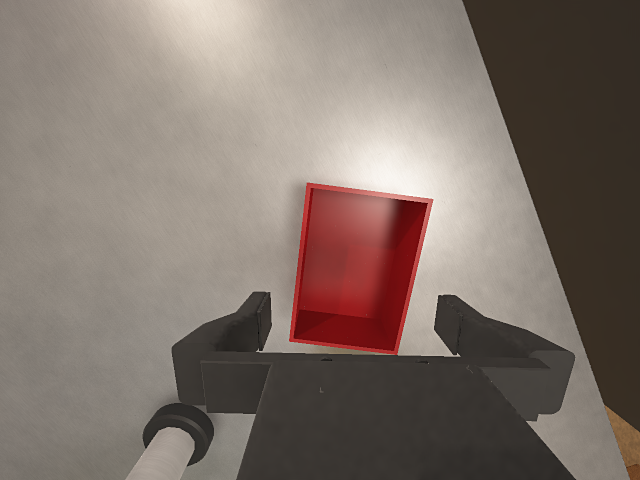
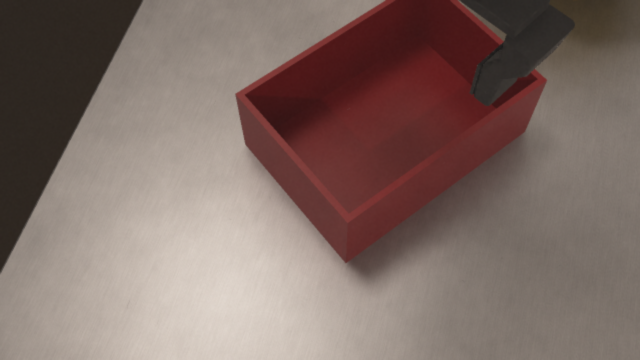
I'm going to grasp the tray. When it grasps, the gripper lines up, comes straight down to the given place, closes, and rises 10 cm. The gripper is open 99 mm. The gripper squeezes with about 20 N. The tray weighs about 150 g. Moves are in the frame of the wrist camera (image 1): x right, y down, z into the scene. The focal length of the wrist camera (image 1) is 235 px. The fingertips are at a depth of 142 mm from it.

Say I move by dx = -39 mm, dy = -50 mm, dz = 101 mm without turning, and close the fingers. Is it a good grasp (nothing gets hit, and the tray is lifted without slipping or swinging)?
Yes

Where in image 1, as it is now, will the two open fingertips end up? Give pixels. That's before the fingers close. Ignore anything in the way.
(253, 232) and (349, 233)

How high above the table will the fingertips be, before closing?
26 mm

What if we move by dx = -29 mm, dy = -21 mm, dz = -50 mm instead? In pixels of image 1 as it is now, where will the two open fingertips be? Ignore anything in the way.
(171, 293) and (423, 298)

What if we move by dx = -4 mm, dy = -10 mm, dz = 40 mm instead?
(277, 281) and (405, 283)

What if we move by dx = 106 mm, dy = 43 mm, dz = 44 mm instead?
(416, 346) and (542, 349)

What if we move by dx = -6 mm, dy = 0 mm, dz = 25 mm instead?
(270, 298) and (409, 301)
